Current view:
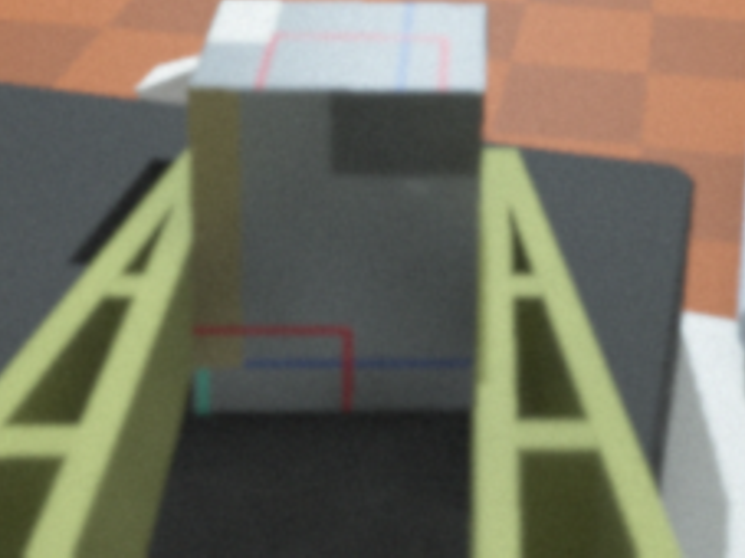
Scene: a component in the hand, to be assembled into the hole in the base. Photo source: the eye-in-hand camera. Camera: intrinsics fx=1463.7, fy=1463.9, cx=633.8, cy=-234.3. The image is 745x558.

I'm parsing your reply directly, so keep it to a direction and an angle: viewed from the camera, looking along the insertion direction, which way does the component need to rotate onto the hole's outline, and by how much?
clockwise 12°
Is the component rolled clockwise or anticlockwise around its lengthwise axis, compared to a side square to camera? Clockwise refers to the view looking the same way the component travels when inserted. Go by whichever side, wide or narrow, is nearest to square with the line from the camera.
clockwise
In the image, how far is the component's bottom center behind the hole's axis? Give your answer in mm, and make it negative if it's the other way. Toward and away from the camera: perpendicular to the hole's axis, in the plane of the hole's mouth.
-24.1
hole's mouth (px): [238, 223]
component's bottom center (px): [343, 349]
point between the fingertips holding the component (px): [354, 190]
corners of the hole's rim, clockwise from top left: [152, 157], [393, 187], [337, 300], [66, 263]
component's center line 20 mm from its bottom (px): [346, 166]
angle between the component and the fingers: 90°
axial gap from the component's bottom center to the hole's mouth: 1.3 mm
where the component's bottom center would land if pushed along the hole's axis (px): [343, 361]
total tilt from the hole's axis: 0°
